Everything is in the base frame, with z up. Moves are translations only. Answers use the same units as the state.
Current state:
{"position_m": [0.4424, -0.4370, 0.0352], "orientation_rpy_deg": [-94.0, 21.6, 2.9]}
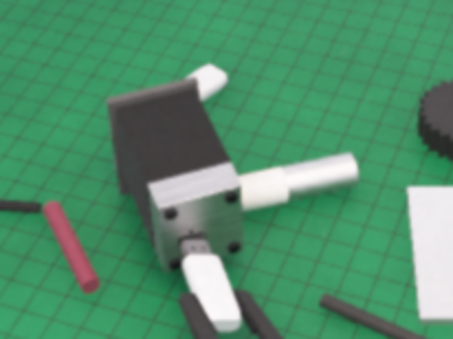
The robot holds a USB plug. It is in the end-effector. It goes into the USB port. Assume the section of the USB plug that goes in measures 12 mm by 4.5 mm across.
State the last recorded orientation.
[-94.0, 21.6, 2.9]
